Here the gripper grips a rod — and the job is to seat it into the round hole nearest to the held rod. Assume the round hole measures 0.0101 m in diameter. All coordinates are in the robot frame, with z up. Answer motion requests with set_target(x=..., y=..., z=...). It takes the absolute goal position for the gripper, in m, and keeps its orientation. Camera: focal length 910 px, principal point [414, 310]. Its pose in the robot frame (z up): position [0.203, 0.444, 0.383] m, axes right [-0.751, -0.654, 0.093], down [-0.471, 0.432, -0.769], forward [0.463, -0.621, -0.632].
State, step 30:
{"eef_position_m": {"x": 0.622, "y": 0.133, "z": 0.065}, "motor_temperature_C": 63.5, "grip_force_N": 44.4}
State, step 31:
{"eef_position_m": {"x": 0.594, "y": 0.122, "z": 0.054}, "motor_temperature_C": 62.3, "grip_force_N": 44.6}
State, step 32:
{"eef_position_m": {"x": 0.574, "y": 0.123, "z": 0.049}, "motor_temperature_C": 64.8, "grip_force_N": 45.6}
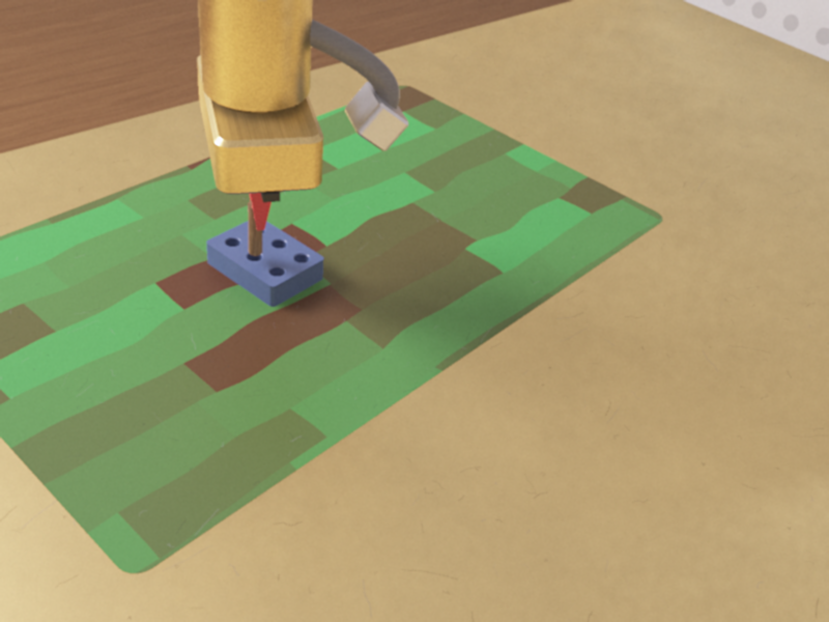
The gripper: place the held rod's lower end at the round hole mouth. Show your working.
Now at {"x": 0.574, "y": 0.123, "z": 0.049}
Move by {"x": 0.004, "y": -0.003, "z": -0.008}
x: 0.574 + 0.004 = 0.578
y: 0.123 - 0.003 = 0.120
z: 0.049 - 0.008 = 0.041
=> set_target(x=0.578, y=0.120, z=0.041)

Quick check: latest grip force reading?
45.6 N

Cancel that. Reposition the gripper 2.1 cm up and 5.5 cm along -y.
set_target(x=0.574, y=0.068, z=0.070)

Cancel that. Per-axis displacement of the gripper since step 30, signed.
{"x": -0.048, "y": -0.010, "z": -0.016}
